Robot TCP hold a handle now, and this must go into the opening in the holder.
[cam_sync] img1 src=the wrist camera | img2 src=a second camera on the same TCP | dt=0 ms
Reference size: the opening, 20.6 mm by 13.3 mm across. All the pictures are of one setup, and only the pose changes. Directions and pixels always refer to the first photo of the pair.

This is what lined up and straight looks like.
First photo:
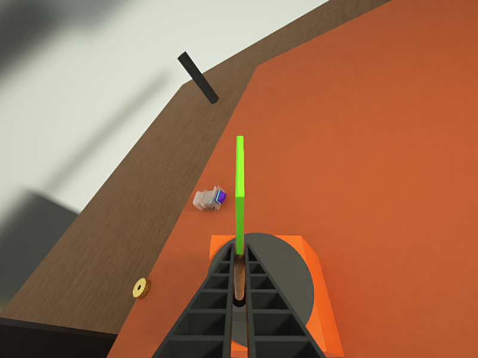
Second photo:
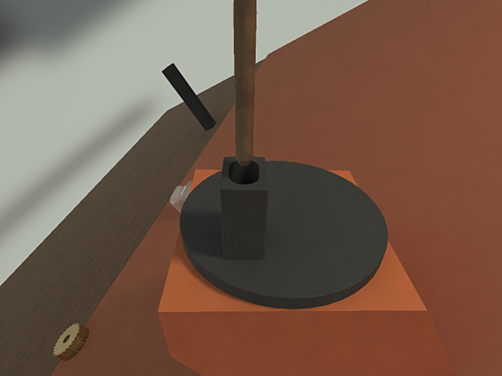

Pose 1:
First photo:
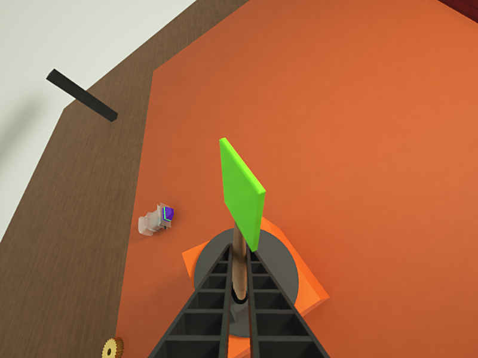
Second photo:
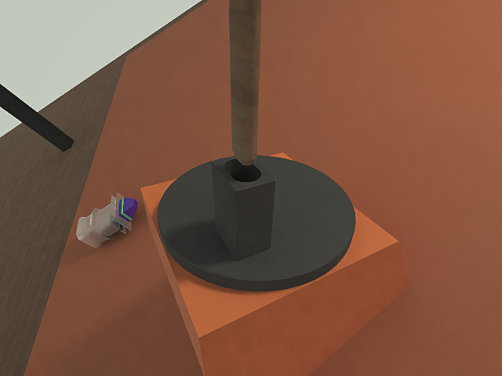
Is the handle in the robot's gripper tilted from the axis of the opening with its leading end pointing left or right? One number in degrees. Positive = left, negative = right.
0

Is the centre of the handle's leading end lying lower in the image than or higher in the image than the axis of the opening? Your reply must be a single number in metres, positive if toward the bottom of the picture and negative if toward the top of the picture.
0.0018

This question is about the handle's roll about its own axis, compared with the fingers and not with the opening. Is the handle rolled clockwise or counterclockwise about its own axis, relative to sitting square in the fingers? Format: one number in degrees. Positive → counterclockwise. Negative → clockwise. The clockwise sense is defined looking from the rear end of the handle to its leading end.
26

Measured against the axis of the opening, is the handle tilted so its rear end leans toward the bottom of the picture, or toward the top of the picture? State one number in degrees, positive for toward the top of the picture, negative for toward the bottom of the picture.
0

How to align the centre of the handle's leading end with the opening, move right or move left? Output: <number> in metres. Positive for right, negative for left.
-0.0008
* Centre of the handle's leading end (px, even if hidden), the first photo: (239, 292)

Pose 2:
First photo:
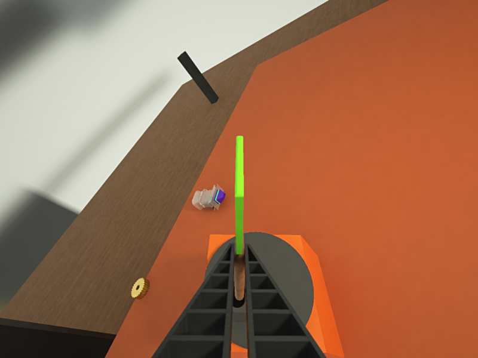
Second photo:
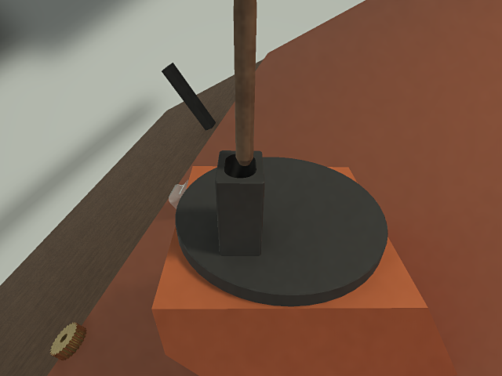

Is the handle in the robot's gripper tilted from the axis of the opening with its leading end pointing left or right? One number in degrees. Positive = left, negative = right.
0

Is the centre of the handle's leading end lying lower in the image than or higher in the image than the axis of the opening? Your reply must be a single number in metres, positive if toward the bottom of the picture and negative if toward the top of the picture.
-0.0012

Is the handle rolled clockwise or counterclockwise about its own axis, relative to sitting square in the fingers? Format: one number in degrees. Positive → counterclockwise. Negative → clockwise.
0

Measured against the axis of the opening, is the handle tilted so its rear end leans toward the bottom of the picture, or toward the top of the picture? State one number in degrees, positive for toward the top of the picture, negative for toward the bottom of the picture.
0

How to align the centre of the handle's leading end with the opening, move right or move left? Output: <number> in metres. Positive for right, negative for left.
-0.0018
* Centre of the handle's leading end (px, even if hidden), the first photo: (239, 292)

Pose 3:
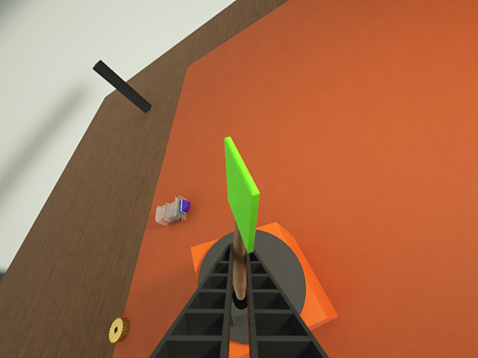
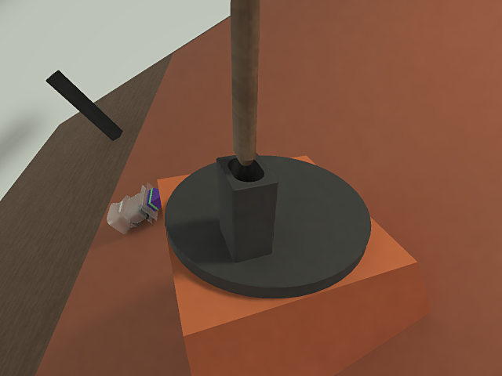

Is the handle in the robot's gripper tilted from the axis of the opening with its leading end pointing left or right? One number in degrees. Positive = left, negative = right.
0

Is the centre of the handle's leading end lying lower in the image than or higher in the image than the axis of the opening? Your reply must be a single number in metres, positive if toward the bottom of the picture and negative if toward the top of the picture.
-0.0023

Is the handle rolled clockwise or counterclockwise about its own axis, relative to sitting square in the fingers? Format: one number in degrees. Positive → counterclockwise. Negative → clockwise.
19

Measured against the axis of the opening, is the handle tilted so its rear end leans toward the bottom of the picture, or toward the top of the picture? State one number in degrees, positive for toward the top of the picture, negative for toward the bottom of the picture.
0

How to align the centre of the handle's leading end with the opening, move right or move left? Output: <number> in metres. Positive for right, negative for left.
0.0007
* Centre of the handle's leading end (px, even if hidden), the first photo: (239, 292)

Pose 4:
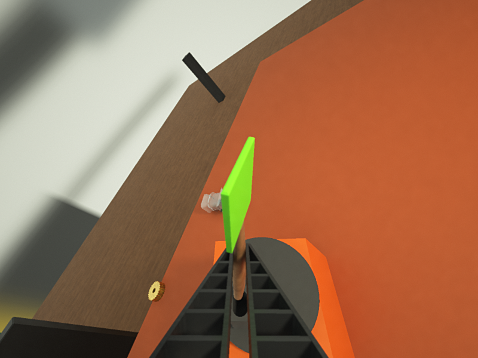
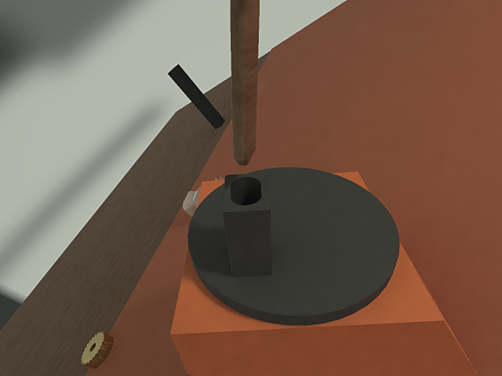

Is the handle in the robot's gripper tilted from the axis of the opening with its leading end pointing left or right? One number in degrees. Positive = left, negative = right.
5

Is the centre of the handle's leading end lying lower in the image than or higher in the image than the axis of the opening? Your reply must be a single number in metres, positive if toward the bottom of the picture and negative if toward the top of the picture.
-0.0058

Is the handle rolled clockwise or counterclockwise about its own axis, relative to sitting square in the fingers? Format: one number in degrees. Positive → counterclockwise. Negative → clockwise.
-17

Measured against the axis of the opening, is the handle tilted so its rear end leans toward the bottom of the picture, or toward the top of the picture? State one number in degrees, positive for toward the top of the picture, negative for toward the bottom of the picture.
1

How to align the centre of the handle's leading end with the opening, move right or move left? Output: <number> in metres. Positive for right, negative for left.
-0.0002
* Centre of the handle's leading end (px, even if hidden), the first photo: (239, 292)

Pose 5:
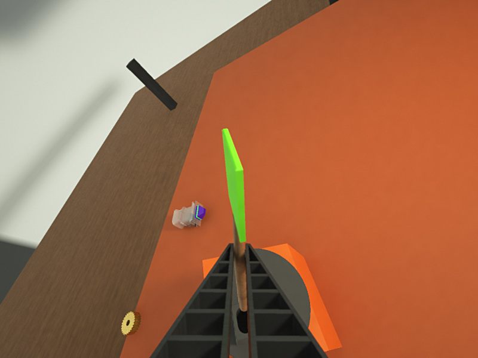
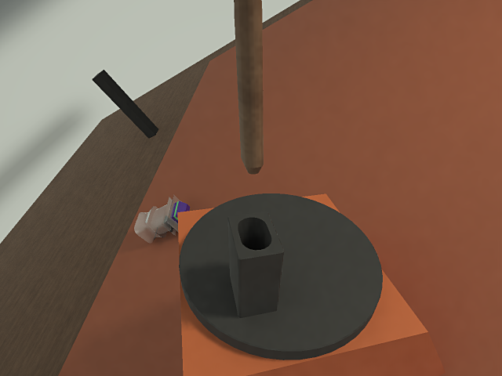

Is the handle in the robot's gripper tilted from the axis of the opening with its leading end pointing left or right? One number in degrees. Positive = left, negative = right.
-2

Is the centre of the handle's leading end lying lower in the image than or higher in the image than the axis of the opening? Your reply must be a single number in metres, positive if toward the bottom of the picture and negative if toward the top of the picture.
-0.0064

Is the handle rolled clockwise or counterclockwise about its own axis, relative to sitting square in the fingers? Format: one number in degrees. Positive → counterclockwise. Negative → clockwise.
12

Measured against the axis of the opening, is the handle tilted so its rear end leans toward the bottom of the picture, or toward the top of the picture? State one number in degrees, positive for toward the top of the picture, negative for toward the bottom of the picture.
7

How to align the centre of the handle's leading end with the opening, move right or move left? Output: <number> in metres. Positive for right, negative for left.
0.0013
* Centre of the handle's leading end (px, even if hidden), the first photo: (243, 303)
